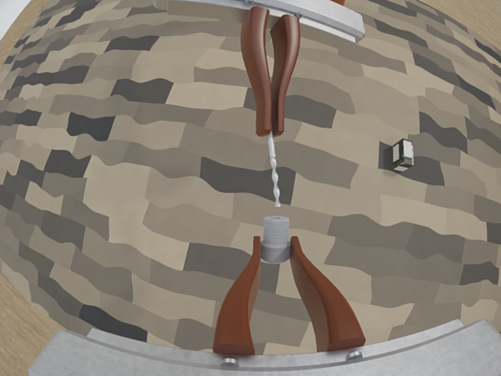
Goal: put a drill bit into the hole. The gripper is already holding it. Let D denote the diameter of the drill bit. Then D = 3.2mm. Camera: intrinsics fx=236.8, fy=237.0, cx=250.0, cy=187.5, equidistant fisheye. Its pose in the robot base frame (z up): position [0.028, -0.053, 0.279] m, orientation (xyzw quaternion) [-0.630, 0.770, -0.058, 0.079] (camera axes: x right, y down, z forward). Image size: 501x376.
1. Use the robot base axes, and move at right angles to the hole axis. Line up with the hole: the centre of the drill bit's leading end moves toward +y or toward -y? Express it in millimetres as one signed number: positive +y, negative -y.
+0.4
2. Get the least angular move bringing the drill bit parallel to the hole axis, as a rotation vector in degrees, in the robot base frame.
[0, -6, -7]
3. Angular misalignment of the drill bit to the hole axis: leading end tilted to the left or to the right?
Right
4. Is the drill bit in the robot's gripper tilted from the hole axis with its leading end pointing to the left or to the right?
Right
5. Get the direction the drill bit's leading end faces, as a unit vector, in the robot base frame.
[-0.98, 0.10, -0.15]
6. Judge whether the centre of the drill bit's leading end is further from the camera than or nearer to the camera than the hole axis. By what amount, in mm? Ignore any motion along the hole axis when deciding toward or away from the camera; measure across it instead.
Hard to tell from this view: somewhere between 10.0 mm nearer and 3.0 mm further. I'd look again from closer, or from another side.
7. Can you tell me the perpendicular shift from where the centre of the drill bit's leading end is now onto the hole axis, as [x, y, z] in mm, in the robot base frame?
[0.3, 0.4, -1.0]
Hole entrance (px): x=276, y=218
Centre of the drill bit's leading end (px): x=277, y=206
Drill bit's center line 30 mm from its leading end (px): x=272, y=151
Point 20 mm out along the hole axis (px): x=277, y=181
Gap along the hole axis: 6.5 mm
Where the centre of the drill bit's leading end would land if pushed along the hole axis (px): x=277, y=218
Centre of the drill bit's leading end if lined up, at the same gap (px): x=277, y=206
